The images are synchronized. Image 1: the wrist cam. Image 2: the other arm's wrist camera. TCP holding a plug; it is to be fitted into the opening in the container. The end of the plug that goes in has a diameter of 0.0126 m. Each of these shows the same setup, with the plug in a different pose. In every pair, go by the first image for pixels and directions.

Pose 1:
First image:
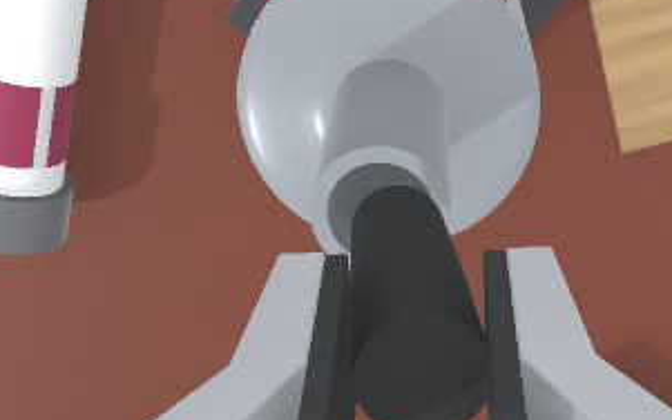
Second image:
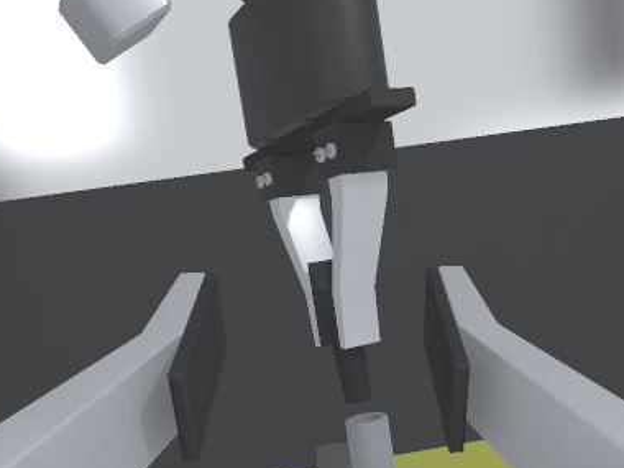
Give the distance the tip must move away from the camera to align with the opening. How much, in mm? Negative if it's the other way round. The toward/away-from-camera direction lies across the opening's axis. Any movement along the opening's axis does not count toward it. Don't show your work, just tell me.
1.2
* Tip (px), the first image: x=397, y=229
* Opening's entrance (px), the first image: x=380, y=213
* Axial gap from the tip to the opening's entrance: 7.2 mm

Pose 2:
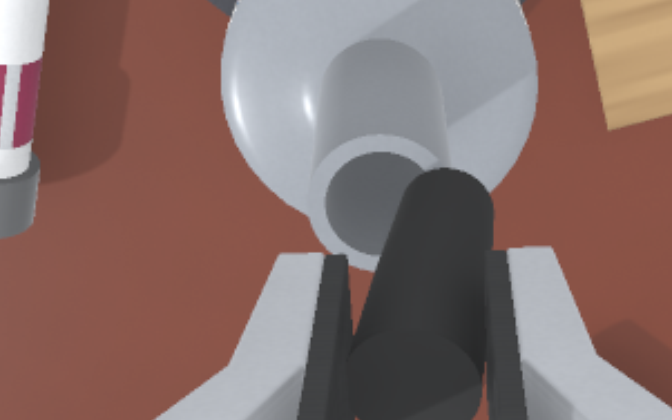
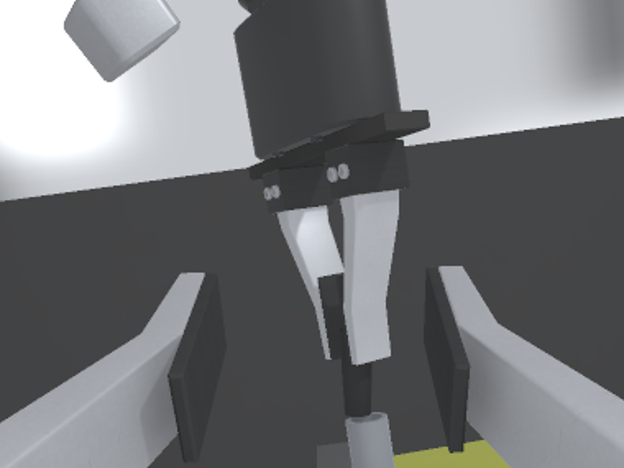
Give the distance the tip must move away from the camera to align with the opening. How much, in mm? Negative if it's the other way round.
-0.7
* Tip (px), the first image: x=447, y=210
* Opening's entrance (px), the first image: x=382, y=205
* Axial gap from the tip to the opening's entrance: 1.0 mm
